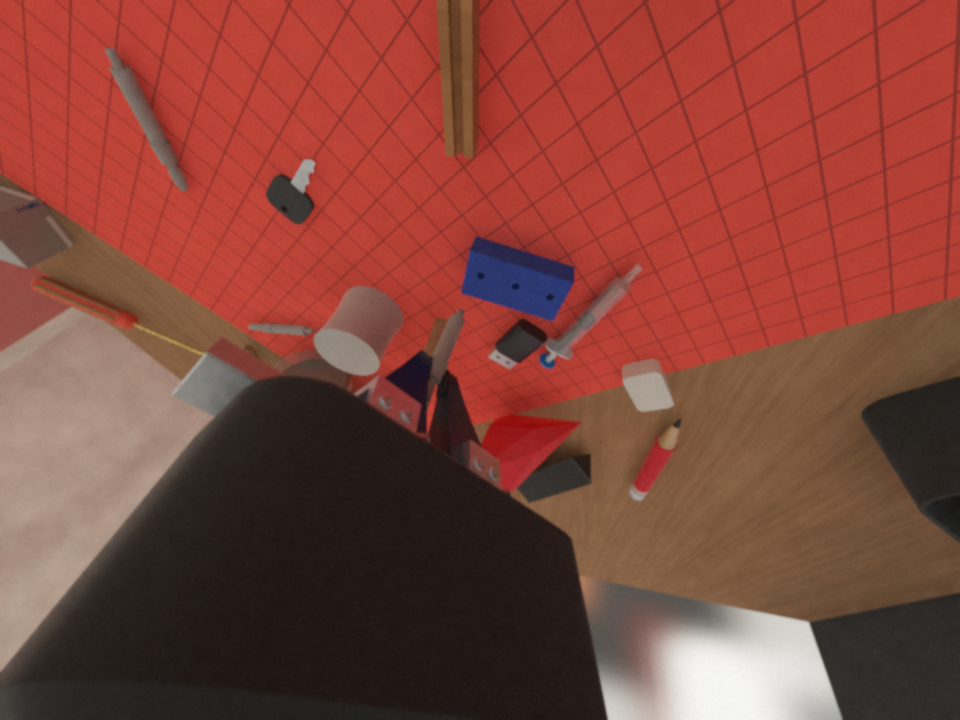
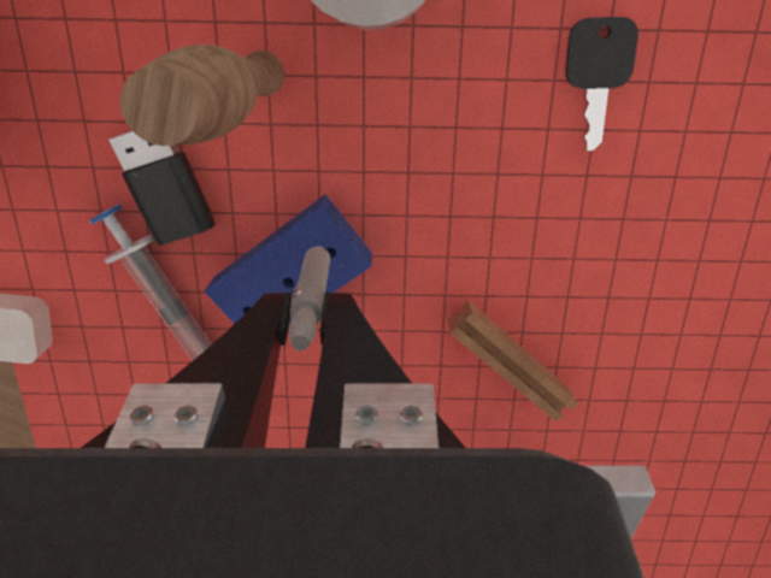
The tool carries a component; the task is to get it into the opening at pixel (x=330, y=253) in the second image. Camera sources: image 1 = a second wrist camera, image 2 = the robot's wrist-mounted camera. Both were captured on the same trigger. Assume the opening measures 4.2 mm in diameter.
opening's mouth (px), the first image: (480, 276)
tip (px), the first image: (460, 311)
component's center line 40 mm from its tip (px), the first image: (435, 369)
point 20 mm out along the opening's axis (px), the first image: (472, 299)
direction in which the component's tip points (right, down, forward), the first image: [0.24, -0.72, 0.66]
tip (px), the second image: (318, 251)
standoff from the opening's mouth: 23 mm
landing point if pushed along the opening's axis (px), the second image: (325, 229)
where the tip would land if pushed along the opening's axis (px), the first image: (470, 285)
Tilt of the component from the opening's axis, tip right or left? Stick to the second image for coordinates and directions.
left
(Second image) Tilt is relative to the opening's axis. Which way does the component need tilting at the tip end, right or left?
Right
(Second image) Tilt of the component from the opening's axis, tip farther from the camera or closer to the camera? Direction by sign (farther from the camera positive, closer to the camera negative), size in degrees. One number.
1
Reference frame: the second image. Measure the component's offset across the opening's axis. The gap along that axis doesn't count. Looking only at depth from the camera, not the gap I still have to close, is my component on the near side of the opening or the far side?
It's on the near side.
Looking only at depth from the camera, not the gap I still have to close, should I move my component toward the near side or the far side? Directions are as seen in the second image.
Toward the far side.
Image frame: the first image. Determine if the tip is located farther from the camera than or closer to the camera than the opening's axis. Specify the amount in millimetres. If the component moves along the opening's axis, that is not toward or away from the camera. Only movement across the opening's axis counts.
farther, 8 mm
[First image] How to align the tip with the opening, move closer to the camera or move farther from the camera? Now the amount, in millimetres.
closer, 8 mm
